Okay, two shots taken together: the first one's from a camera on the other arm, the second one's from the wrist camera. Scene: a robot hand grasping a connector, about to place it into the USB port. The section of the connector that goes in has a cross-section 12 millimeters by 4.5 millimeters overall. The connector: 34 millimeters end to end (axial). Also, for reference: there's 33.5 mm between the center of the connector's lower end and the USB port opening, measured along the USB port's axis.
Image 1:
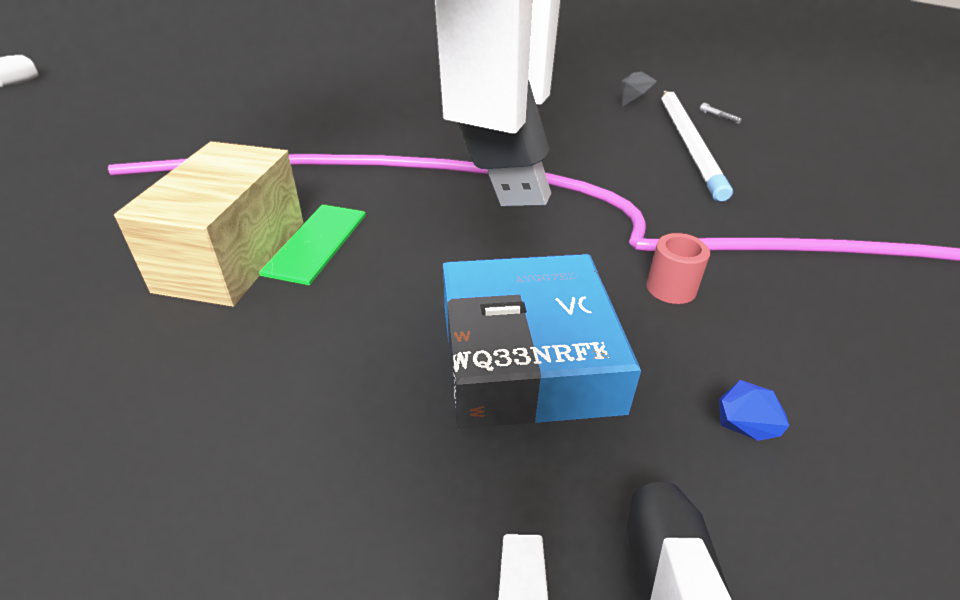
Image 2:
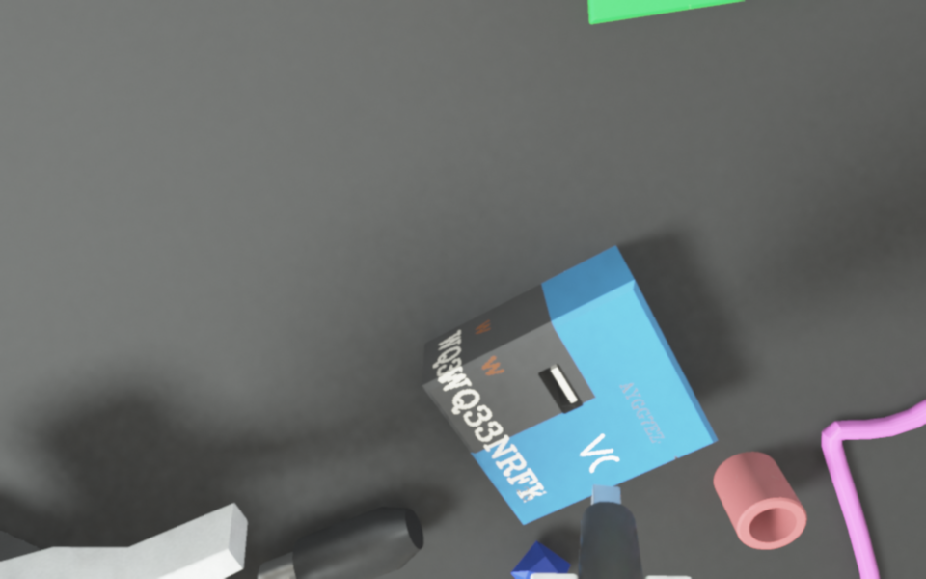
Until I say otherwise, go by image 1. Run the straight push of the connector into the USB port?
No. Swing the connector's tail end 20° right and 5° to the far side, pivoting on its tip. Twist it 31° counterclockwise, as seen from its tail end. Move the connector 4.0 mm left and 1.6 mm to the near side. Then slide it straight in.
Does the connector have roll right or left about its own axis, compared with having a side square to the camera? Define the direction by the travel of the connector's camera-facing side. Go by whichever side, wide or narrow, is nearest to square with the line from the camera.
Left
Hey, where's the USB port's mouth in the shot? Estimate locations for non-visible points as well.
[503, 308]
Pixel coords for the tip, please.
[526, 200]
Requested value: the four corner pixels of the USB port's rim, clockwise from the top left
[480, 304], [524, 301], [527, 312], [482, 315]
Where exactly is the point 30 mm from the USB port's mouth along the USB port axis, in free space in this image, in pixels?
[508, 215]
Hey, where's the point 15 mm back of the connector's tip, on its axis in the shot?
[507, 146]
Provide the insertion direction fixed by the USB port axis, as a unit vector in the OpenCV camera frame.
[-0.01, 0.76, 0.65]
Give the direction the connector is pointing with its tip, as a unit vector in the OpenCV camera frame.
[0.33, 0.68, 0.65]
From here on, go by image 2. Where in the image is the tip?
[603, 518]
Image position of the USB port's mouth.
[561, 389]
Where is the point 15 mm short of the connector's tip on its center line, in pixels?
[606, 565]
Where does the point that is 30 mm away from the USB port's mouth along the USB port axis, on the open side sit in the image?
[585, 489]
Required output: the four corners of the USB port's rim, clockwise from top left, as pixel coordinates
[537, 373], [558, 362], [584, 405], [563, 414]
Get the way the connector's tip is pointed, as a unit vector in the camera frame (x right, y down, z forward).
[0.17, -0.16, 0.97]
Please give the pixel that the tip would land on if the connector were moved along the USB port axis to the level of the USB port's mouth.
[573, 402]
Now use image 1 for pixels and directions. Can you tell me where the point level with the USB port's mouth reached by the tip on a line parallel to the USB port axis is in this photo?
[518, 305]
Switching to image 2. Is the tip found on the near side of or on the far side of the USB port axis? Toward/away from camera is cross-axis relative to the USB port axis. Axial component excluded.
Far side
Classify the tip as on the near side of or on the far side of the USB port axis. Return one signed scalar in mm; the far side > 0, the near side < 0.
3.9
